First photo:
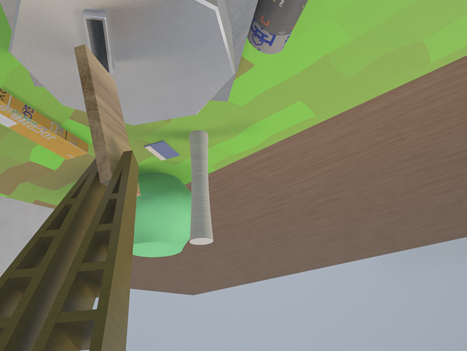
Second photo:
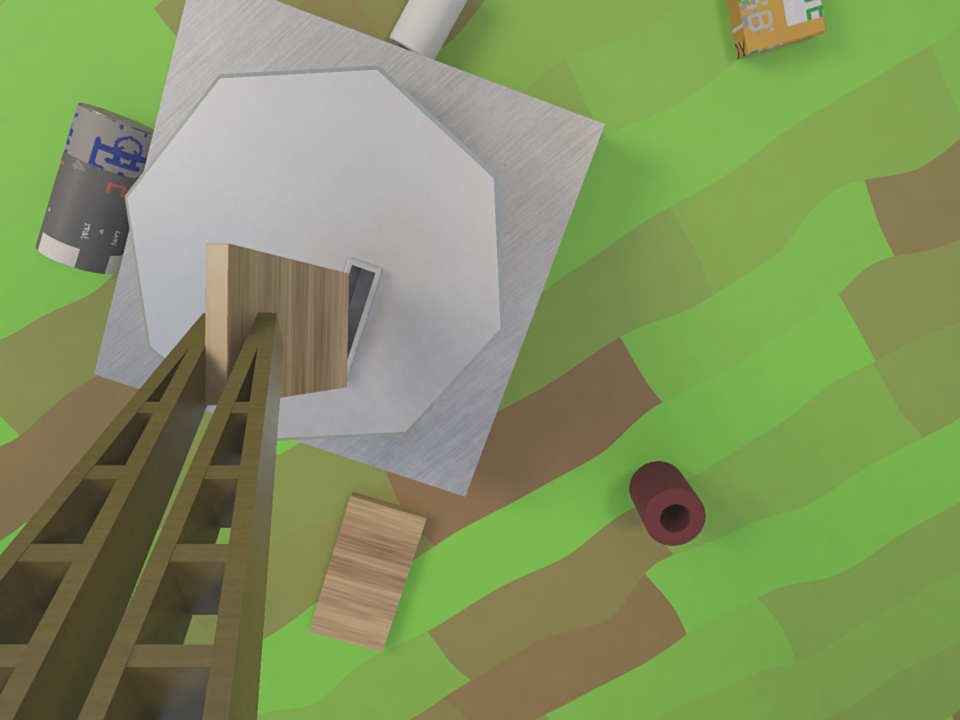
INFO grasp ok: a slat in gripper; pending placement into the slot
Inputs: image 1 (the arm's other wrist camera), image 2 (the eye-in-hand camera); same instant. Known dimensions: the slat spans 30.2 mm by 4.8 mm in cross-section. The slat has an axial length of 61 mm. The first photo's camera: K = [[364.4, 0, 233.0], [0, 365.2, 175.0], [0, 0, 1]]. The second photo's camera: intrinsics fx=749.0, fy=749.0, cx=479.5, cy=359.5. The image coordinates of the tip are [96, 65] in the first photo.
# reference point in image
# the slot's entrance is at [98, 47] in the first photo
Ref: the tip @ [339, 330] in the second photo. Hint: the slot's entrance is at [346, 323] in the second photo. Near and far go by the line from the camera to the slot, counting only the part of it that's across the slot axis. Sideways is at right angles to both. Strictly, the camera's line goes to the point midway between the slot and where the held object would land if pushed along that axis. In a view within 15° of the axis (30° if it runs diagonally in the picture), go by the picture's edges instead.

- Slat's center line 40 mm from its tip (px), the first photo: [113, 144]
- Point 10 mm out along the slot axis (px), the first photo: [96, 64]
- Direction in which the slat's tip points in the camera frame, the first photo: [-0.28, -0.92, 0.27]
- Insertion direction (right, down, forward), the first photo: [-0.06, -0.89, 0.45]
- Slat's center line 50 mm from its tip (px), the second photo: [245, 326]
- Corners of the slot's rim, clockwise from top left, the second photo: [352, 264], [375, 272], [341, 379], [318, 372]
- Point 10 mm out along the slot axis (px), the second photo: [339, 329]
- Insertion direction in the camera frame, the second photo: [0.00, -0.23, 0.97]
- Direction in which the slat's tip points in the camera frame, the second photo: [0.19, -0.02, 0.98]
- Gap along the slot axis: 11 mm
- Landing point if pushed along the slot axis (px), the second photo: [346, 323]
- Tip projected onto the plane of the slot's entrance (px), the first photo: [98, 47]

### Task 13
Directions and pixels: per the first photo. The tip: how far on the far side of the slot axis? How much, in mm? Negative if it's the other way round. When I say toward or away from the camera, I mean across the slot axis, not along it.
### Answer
0

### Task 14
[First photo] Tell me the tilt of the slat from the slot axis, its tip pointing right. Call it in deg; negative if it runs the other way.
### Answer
-16

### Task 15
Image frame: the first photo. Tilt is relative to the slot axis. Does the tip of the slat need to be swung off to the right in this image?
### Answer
Yes.

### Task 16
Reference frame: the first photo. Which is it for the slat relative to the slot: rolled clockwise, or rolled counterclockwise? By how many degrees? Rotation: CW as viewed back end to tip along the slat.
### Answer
Counterclockwise, 20°

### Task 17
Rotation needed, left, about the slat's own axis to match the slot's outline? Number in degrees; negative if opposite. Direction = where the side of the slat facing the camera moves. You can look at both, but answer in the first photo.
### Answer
-20

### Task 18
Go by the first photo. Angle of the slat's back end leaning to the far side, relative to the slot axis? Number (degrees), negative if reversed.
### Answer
4

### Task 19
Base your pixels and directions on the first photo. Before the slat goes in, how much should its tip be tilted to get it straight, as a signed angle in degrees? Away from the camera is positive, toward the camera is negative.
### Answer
+4°

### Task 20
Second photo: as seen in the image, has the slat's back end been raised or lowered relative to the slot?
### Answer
it's been raised.

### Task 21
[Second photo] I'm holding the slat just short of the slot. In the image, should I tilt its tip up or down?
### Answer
Up
